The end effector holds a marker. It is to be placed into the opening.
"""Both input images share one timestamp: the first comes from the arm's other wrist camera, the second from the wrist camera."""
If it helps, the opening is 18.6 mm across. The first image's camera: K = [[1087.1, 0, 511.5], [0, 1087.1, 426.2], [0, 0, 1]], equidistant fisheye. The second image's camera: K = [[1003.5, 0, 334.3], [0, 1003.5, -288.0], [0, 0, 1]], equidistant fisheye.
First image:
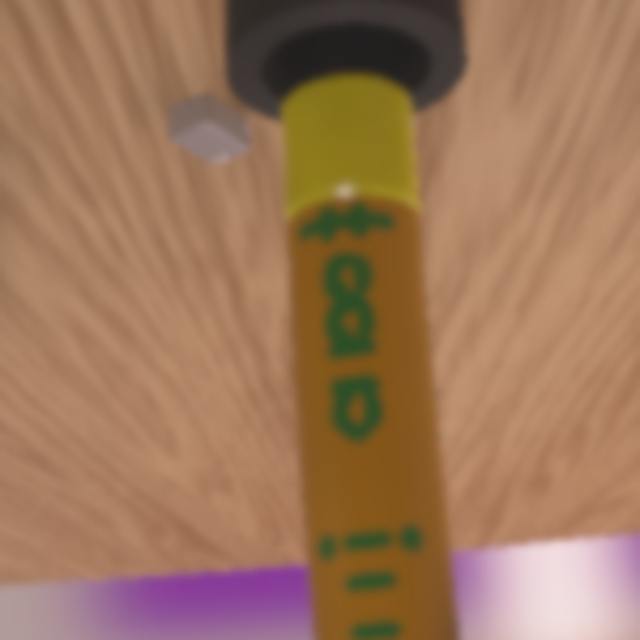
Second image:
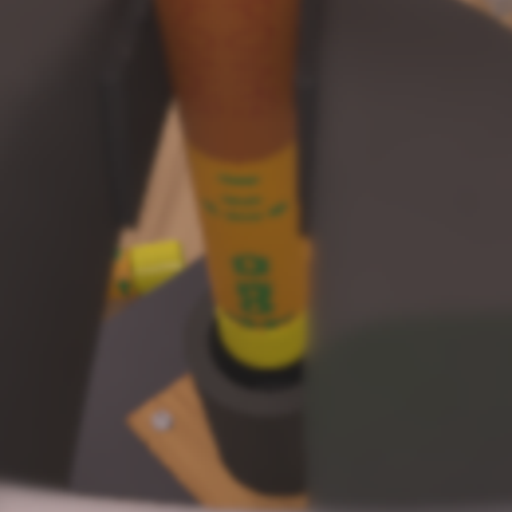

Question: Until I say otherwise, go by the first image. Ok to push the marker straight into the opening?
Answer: Yes. It's lined up and straight, so slide it straight in.
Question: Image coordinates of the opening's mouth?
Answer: (346, 70)
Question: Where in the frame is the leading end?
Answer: (345, 102)
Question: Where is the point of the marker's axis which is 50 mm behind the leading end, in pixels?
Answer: (381, 581)
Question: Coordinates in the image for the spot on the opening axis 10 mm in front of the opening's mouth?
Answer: (351, 151)
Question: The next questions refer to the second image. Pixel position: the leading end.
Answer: (268, 329)
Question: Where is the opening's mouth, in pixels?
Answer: (267, 339)
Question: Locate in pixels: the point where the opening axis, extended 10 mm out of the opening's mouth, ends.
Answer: (263, 314)
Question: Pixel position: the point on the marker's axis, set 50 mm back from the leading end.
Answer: (246, 154)
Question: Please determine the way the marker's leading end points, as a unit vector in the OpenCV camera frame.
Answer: [0.00, 0.86, 0.51]
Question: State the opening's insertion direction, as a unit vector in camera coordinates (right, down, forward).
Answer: [0.00, 0.86, 0.52]
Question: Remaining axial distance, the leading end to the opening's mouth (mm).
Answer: 4 mm
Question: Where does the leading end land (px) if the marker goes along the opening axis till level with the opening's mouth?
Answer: (269, 338)
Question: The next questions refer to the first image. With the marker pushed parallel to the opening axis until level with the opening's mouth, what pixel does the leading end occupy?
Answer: (344, 72)
